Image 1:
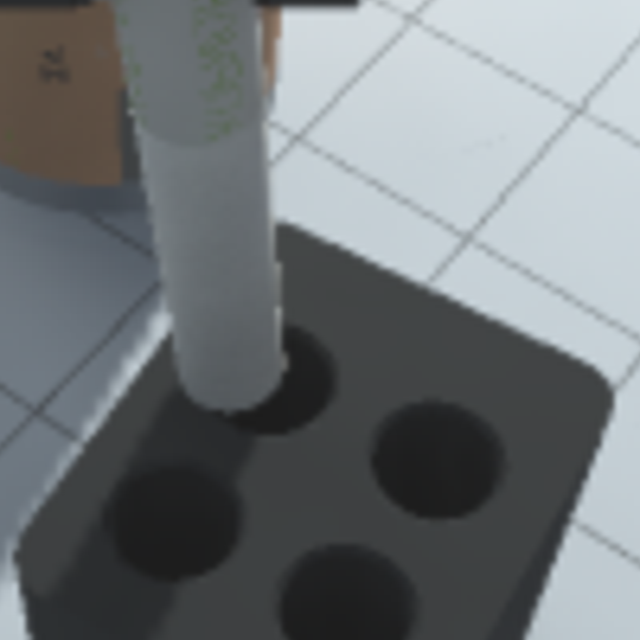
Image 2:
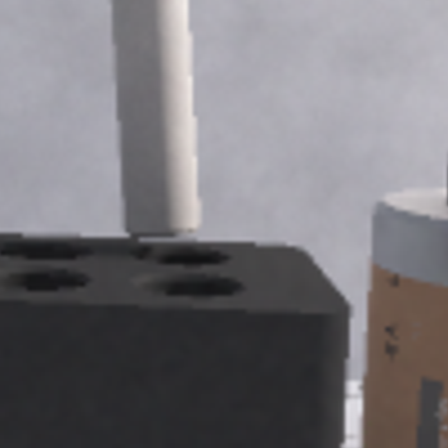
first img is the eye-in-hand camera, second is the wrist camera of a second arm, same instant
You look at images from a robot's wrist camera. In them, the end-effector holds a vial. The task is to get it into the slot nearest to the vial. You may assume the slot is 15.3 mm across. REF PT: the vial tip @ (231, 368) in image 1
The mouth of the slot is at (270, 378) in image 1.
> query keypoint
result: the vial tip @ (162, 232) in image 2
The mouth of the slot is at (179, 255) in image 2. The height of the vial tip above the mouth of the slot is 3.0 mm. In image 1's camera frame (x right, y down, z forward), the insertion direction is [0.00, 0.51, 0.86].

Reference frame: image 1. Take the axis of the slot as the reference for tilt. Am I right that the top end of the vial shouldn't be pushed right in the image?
No
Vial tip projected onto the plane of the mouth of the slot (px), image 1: (230, 381)

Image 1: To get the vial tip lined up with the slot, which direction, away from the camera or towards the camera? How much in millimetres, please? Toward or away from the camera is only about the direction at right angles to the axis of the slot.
Away, 1 mm

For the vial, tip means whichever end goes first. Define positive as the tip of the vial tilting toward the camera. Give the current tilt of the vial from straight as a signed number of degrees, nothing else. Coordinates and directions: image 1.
-3.7

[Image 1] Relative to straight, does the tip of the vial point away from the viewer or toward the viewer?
away
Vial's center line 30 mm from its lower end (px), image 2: (152, 57)
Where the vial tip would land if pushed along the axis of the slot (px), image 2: (161, 250)
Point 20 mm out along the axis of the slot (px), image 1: (277, 284)
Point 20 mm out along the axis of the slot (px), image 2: (184, 136)

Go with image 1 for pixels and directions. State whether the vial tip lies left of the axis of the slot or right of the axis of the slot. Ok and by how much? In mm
Left, 5 mm

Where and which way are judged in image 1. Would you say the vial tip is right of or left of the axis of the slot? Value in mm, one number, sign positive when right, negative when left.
-5
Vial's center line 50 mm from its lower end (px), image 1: (200, 117)
